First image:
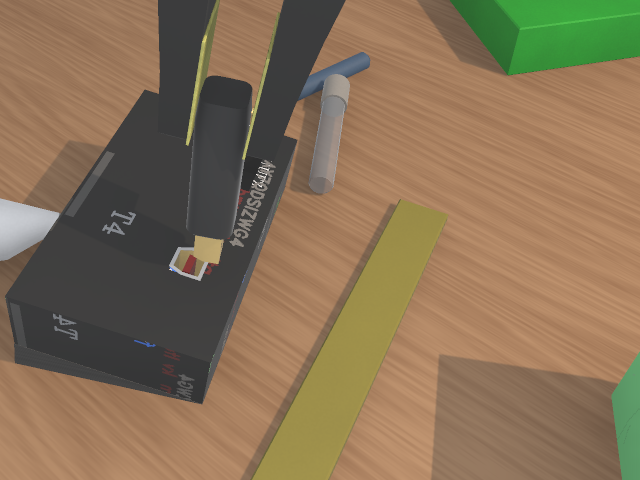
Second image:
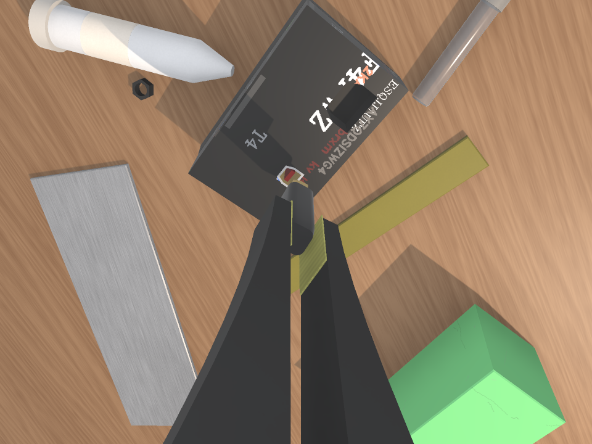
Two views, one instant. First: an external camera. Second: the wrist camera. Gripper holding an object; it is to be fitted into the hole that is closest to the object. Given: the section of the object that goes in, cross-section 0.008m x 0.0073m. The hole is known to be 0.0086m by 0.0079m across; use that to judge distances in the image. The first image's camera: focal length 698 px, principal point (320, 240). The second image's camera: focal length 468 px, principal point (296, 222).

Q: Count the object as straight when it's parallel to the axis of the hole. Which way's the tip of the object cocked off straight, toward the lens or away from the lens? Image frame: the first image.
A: Toward
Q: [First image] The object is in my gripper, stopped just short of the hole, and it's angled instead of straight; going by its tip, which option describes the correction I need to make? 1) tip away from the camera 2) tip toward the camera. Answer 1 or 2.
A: 1
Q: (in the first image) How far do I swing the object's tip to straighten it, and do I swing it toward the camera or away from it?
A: 6°, away from the camera
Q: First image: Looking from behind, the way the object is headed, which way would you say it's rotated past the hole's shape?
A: Counterclockwise.
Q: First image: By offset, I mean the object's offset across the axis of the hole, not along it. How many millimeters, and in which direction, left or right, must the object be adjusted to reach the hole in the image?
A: 5 mm, left
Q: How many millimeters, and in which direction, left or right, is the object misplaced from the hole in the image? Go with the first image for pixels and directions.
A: 5 mm, right
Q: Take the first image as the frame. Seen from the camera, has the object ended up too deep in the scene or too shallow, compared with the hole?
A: Too shallow
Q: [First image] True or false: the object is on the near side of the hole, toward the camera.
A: True
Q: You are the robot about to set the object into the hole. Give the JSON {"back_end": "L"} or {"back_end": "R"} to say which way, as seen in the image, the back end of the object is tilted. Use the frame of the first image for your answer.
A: {"back_end": "L"}
